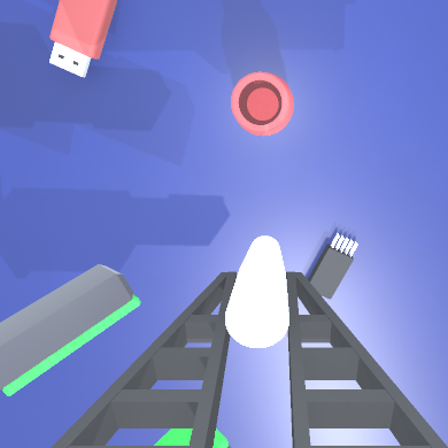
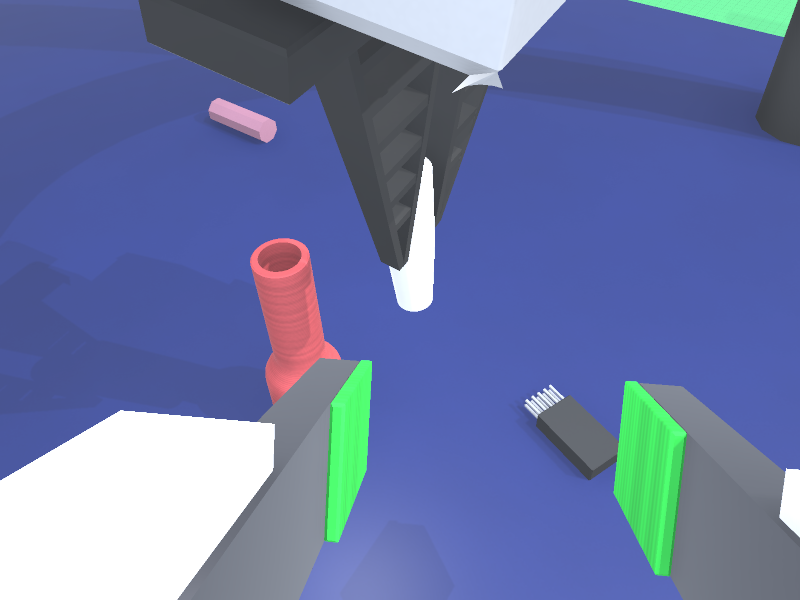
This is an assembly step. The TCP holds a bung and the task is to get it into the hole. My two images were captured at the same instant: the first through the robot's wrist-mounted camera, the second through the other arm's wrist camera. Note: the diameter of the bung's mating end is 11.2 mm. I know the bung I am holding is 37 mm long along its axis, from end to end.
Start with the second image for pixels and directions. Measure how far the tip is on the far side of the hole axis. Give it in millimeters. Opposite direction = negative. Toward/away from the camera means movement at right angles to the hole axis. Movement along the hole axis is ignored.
-24.3
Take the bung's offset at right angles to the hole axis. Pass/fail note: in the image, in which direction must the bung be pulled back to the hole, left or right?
Left
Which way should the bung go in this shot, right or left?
It should go left.
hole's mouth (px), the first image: (260, 103)
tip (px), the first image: (265, 249)
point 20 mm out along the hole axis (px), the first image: (258, 101)
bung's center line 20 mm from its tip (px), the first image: (261, 279)
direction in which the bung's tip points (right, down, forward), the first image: [0.01, -0.22, 0.97]
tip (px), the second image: (414, 298)
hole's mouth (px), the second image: (279, 256)
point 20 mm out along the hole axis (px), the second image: (266, 195)
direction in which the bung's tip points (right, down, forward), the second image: [0.08, 0.69, 0.72]
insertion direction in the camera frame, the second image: [0.04, 0.70, 0.72]
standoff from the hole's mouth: 3.0 mm
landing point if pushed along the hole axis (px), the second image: (415, 307)
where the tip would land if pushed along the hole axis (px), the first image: (265, 246)
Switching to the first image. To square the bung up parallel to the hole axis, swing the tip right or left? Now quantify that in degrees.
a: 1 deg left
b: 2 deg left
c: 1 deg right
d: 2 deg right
b
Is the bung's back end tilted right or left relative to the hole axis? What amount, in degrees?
left, 2 deg
